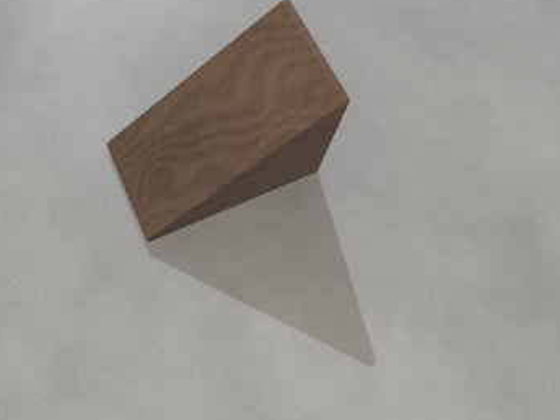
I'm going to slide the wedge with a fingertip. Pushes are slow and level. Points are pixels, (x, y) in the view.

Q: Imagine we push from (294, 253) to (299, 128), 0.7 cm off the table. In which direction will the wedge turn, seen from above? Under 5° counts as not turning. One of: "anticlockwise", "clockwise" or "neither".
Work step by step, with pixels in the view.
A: In the view, it goes mostly up.
The center of mass is at (239, 127). Projected to the push's height, it's at (237, 139).
The push's line passes right of the center of mass.
Pushing up, right of the center of mass, turns it counterclockwise.
Answer: anticlockwise
